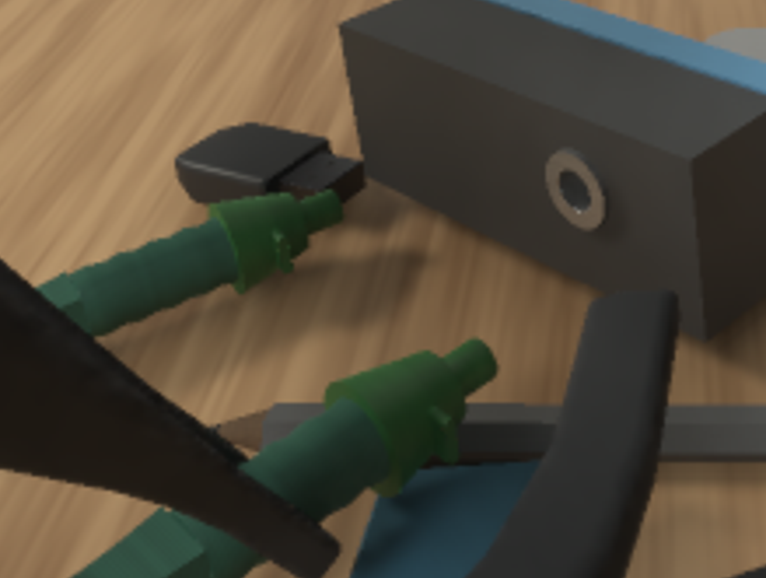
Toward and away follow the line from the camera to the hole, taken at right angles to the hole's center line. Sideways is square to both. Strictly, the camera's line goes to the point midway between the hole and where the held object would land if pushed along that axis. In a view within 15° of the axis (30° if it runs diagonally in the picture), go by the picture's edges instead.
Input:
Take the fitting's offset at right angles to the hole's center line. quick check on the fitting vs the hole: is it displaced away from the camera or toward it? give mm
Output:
toward the camera, 5.0 mm
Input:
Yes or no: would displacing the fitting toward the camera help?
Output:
No
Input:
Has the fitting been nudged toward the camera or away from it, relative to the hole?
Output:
Toward it
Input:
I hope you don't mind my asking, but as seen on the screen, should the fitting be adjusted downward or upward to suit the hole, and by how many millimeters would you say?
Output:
Upward, 12.7 mm
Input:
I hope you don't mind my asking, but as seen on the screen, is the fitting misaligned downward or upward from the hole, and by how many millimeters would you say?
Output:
Downward, 12.7 mm
